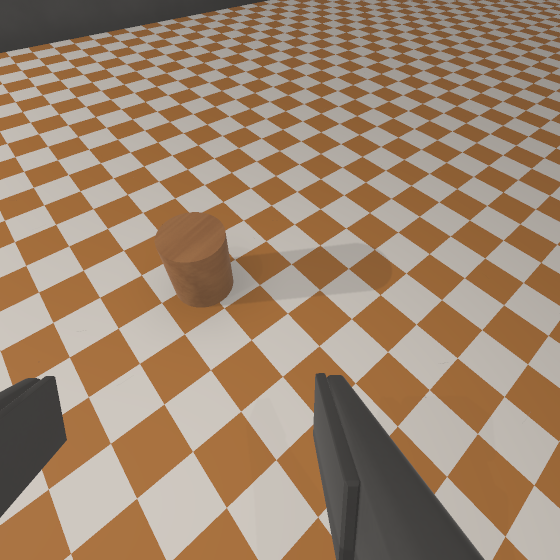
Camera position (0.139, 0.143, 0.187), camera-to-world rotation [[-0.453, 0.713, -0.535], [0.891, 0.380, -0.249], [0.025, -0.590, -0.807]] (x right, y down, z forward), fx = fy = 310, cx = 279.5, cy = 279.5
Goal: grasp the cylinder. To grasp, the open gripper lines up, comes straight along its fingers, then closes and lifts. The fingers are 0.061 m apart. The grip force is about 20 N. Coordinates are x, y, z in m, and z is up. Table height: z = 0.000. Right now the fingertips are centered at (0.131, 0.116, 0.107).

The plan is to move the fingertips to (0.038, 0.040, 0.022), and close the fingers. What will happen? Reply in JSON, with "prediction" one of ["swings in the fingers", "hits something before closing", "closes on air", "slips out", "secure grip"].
{"prediction": "secure grip"}
